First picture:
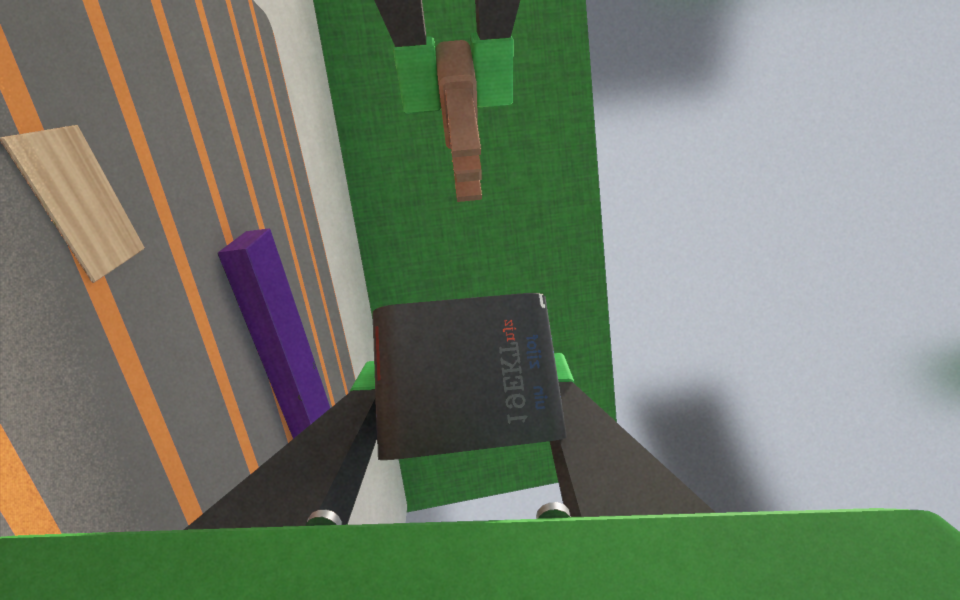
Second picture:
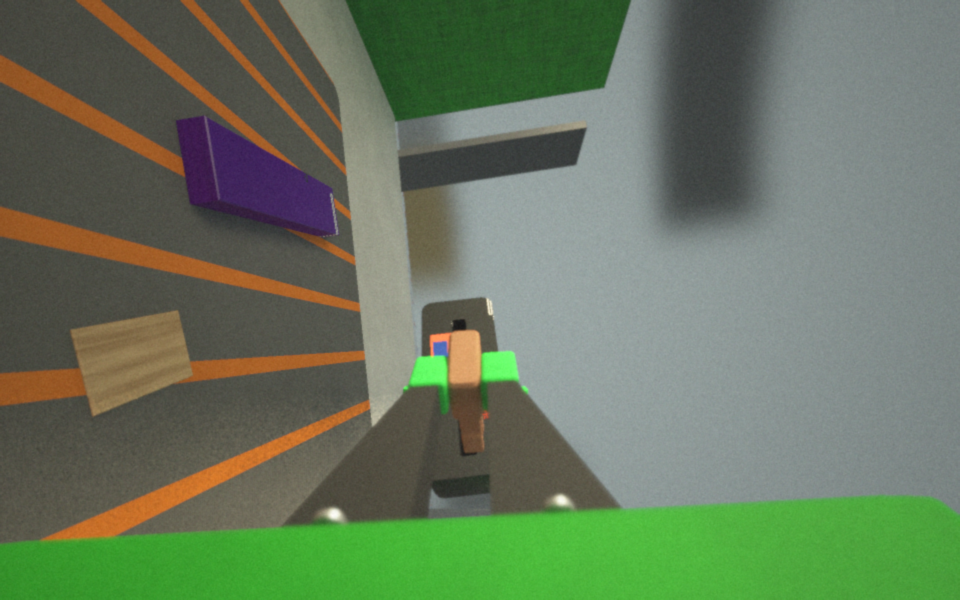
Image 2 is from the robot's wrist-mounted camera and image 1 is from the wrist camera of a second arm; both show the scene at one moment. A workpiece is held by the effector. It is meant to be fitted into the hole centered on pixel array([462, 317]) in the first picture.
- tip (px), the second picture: (474, 430)

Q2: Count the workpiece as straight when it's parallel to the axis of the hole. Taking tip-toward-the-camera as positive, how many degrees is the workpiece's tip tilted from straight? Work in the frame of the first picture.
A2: 12.5 degrees

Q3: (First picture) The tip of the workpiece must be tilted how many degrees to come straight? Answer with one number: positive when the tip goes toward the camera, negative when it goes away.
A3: -12.5°
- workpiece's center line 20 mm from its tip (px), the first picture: (461, 123)
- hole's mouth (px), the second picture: (467, 432)

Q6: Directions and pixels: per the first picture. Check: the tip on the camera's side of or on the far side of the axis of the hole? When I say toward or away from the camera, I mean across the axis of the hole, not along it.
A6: camera's side

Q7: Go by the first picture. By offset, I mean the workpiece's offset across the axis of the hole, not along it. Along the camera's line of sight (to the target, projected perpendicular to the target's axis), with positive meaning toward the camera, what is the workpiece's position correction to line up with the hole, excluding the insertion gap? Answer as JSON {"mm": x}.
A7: {"mm": -11.9}
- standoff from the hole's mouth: 33.3 mm
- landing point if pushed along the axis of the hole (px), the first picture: (482, 304)

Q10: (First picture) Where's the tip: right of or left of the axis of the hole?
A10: right

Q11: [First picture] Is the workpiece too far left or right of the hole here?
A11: right
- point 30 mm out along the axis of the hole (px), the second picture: (460, 404)
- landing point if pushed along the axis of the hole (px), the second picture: (479, 459)

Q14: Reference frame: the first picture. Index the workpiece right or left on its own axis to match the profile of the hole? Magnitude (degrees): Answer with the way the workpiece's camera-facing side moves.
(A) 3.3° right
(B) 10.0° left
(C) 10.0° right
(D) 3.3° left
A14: A
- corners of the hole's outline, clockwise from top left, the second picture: (457, 411), (473, 409), (477, 454), (459, 456)
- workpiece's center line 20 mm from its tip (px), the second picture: (469, 395)
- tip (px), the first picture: (468, 177)

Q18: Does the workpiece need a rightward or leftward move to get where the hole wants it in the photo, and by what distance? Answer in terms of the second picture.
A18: Leftward, 2.9 mm

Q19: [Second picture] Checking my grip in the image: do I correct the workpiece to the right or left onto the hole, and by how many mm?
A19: Left, 2.9 mm
